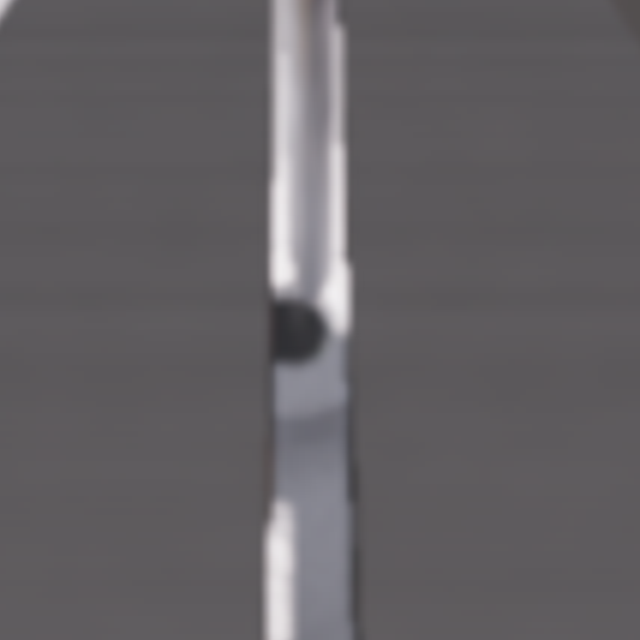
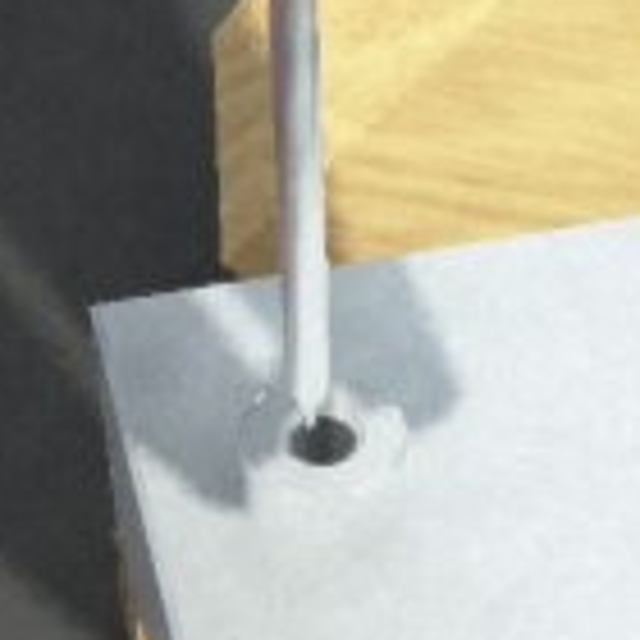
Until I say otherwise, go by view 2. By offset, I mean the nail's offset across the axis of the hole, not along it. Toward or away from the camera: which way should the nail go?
Away from the camera

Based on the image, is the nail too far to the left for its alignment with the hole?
Yes

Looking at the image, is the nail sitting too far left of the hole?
Yes
